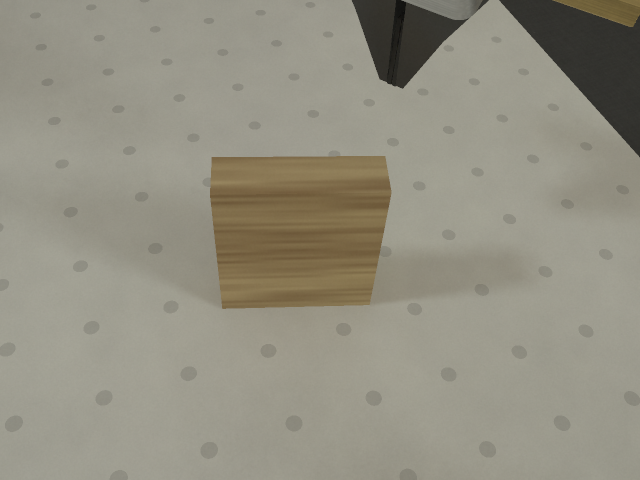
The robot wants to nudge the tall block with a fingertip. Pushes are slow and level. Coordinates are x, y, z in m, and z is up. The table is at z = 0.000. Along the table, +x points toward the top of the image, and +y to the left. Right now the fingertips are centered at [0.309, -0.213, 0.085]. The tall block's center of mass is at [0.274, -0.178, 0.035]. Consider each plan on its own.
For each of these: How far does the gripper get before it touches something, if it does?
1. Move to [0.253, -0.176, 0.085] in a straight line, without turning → All the way
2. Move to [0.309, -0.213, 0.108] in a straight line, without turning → All the way
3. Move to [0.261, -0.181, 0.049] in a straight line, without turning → About 0.029 m
